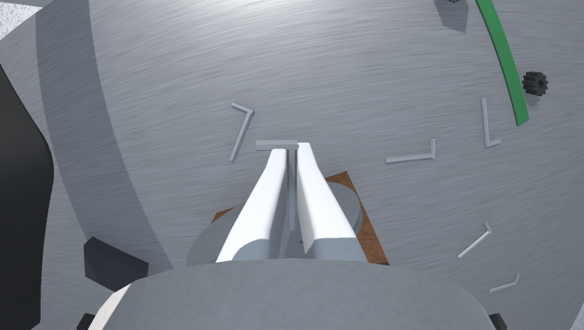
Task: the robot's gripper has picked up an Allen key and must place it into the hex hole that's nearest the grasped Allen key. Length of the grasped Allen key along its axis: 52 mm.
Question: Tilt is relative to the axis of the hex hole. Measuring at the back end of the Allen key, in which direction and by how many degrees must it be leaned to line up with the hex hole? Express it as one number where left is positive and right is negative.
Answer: +18°
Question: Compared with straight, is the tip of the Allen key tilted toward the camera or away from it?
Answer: The tip is tilted 10° away from the camera.
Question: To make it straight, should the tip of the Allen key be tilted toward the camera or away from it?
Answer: The tip should be tilted 10° toward the camera.
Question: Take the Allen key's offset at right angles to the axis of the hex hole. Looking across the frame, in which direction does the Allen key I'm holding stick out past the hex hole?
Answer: To the left.
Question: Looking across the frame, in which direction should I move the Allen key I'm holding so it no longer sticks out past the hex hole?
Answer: To the right.
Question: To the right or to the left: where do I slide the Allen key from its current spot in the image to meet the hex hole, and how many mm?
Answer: To the right, 3.4 mm
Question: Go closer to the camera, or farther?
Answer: Farther.
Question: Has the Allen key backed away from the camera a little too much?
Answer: No
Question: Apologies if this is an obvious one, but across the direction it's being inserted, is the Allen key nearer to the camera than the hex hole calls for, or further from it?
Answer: nearer
